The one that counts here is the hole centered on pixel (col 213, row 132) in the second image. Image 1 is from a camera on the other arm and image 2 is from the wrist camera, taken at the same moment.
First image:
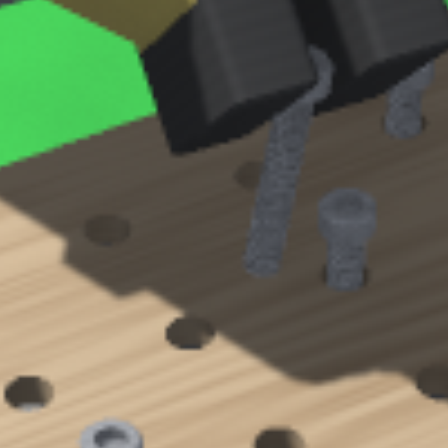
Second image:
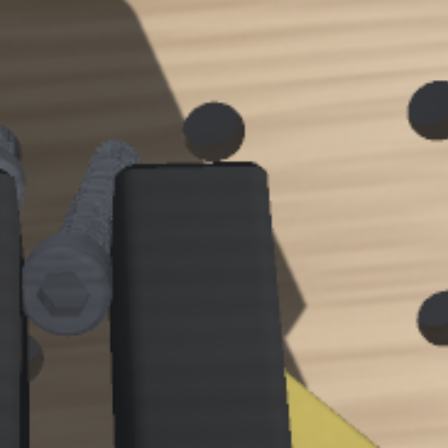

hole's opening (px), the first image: (189, 333)

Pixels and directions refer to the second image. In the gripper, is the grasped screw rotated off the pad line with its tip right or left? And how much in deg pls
right, 10 degrees
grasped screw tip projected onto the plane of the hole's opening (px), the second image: (114, 139)
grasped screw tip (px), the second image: (116, 161)
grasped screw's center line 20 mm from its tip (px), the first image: (293, 111)
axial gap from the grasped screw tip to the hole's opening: 6.0 mm
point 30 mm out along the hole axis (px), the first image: (187, 113)
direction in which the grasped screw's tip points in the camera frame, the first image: [-0.10, 0.79, 0.60]

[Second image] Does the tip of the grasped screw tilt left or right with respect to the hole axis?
right

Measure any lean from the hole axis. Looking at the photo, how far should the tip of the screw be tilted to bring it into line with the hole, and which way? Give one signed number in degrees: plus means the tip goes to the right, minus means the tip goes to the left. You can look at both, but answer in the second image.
-10°
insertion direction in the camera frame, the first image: [0.06, 0.75, 0.65]
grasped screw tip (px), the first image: (261, 266)
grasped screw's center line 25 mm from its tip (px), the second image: (66, 285)
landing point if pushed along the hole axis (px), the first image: (260, 308)
